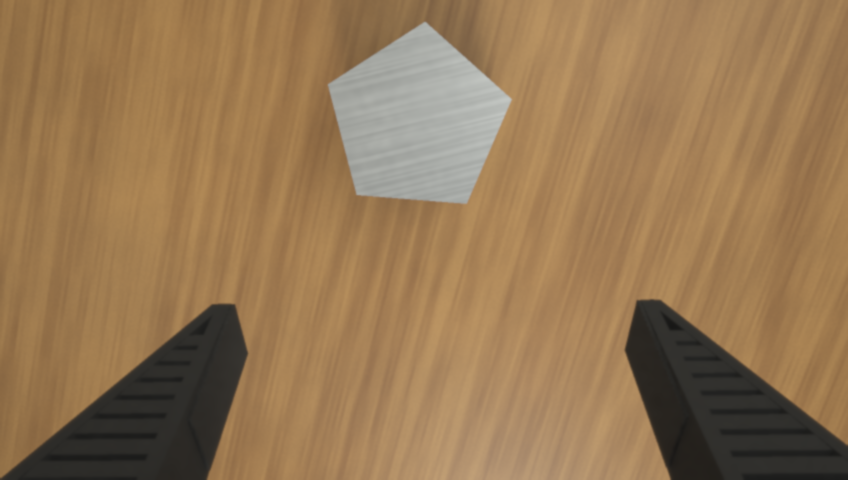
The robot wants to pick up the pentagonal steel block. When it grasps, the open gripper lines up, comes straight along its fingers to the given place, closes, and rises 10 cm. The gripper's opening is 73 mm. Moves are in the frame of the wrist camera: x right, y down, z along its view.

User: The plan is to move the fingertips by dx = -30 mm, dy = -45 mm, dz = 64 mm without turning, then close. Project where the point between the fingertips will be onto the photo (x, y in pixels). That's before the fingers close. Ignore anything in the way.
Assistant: (327, 141)

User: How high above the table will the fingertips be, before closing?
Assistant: 31 mm

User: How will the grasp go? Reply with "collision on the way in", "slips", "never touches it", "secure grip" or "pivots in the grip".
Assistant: collision on the way in

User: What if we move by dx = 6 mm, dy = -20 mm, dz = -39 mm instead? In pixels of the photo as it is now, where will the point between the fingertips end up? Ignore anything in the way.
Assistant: (490, 208)

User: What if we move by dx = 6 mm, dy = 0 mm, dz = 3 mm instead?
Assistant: (468, 325)

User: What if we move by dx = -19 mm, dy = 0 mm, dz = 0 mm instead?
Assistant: (335, 327)

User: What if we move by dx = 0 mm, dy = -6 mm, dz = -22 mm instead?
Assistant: (437, 311)
